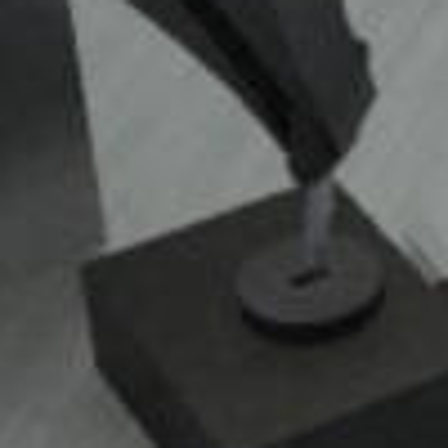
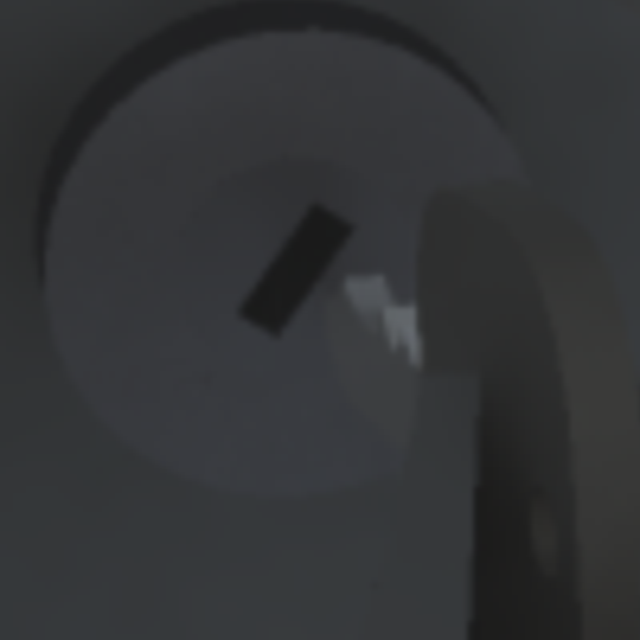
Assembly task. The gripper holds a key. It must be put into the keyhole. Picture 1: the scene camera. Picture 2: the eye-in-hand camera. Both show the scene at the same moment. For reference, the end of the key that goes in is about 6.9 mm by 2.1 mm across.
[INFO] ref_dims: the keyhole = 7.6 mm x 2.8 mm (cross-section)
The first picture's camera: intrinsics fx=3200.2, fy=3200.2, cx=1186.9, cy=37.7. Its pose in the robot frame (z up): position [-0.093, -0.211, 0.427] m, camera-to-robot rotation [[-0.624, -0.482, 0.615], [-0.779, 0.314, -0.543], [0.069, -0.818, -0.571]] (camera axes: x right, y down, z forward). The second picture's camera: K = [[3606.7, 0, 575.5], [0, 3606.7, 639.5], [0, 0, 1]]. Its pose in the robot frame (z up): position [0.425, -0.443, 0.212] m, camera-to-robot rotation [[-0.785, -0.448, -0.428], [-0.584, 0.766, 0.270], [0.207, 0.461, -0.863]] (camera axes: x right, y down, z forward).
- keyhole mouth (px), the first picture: (309, 277)
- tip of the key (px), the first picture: (314, 271)
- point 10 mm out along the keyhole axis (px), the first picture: (304, 236)
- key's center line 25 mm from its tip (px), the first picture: (325, 157)
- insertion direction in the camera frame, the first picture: [-0.07, 0.82, 0.57]
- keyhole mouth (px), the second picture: (295, 270)
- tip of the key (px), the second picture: (344, 314)
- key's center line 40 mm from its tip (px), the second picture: (560, 511)
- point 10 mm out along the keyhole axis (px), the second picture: (322, 342)
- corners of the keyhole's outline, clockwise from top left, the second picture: (314, 201), (356, 227), (277, 338), (234, 313)
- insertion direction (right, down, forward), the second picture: [-0.21, -0.46, 0.86]
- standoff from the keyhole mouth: 3 mm
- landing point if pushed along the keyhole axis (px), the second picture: (335, 292)
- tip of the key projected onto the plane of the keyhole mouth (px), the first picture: (316, 284)
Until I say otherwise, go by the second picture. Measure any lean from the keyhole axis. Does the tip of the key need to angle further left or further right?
Further right
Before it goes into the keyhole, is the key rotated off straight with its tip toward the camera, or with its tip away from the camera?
It's rotated with its tip away from the camera.
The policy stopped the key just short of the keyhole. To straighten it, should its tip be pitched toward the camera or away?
Its tip should be pitched toward the camera.
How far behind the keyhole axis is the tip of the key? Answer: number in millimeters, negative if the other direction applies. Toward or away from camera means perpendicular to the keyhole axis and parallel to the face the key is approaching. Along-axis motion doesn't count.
+2
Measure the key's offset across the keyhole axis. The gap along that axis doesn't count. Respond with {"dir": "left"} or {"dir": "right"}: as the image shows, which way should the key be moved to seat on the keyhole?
{"dir": "left"}
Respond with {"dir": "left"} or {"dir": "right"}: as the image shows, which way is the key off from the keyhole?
{"dir": "right"}
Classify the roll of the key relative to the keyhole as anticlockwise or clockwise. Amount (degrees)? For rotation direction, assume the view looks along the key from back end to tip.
anticlockwise, 37.2°
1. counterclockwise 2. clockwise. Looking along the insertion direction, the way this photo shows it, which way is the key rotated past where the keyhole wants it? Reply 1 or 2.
1
